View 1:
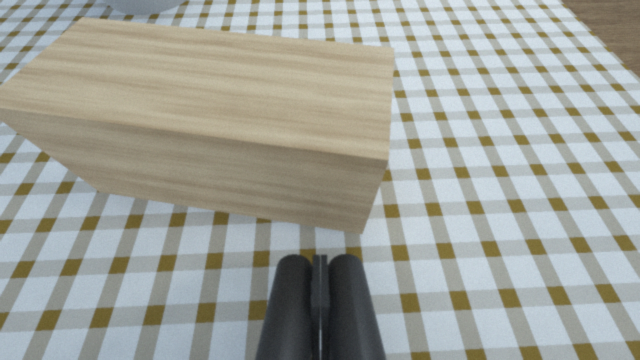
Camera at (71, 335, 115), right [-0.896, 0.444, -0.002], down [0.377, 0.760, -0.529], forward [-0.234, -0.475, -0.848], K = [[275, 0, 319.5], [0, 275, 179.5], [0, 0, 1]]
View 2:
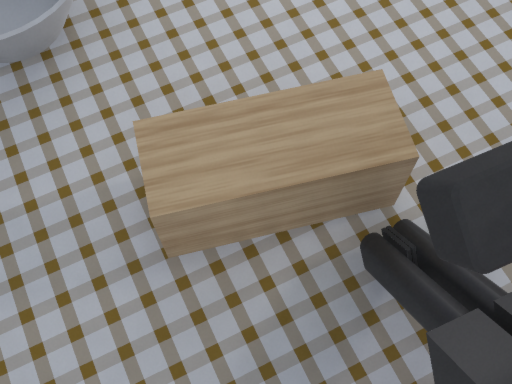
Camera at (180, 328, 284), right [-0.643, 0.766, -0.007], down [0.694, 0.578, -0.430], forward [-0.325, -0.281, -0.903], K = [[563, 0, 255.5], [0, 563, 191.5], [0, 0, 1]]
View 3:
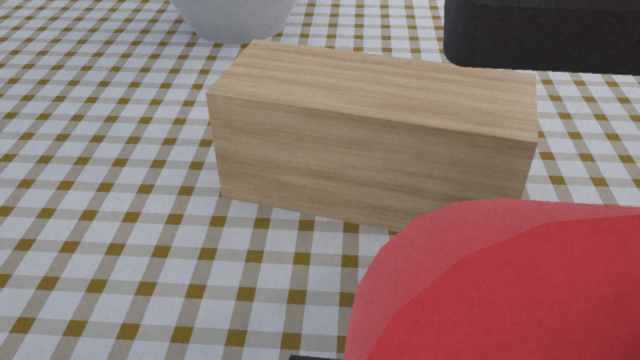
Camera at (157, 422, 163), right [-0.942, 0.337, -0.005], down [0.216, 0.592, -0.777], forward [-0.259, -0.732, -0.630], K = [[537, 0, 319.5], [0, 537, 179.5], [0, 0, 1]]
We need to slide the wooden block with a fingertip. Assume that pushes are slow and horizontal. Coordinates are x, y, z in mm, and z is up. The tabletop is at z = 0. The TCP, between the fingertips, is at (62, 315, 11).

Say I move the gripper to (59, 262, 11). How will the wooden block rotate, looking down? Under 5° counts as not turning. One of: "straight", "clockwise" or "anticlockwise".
anticlockwise

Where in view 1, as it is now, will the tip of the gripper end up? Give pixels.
(273, 168)

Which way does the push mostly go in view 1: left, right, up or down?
up

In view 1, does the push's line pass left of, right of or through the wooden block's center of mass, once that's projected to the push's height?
Right of it
